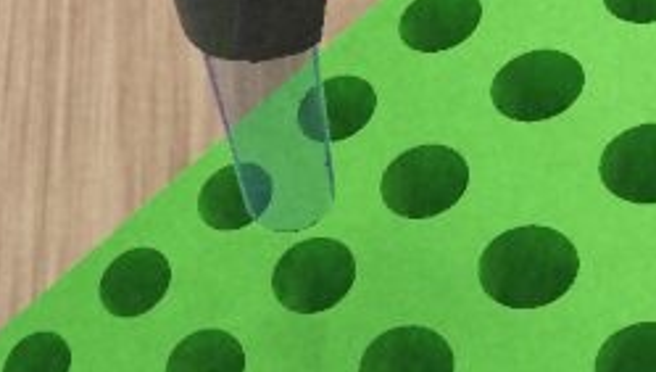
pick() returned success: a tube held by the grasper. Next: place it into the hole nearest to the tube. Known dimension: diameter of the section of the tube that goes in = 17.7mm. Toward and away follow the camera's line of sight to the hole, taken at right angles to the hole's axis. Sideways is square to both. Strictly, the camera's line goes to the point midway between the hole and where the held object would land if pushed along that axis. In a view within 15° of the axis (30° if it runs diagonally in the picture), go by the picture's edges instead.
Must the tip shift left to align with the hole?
Yes

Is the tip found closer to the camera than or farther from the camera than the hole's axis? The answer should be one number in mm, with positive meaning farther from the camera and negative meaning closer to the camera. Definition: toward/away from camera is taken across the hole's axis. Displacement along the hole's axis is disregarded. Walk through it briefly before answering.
Tip at (290, 195), hole at (313, 274)
Gap along the axis ≈ 20.3 mm
Pushed straight in, it lands at (318, 246)
Its miss has a component of 21.7 px farther from the camera
Scale that way ≈ 3.94 px/mm
Offset = 21.7 / 3.94 = 5.5 mm
Answer: 5.5

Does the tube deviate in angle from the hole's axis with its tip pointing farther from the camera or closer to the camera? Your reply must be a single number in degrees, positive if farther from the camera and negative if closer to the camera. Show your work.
If it were straight, the tube would be seen about 38° from end-on
It's seen about 32° from end-on
Its back end leans 38 - 32 = 6° closer to the camera, so its tip points farther from the camera
Answer: 6

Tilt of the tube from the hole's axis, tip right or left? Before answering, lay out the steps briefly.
Tip at (290, 195)
30 mm back along its center line: (270, 101)
If it were straight, that would be at (238, 100)
The difference has a component of 27.3 px right
At about 6.05 px/mm, that's 27.3 / 6.05 = 4.5 mm
Its back end leans asin(4.5 / 30) = 9° that way, so its tip points left
Answer: Left

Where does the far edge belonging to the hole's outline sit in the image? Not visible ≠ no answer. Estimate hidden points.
(295, 243)
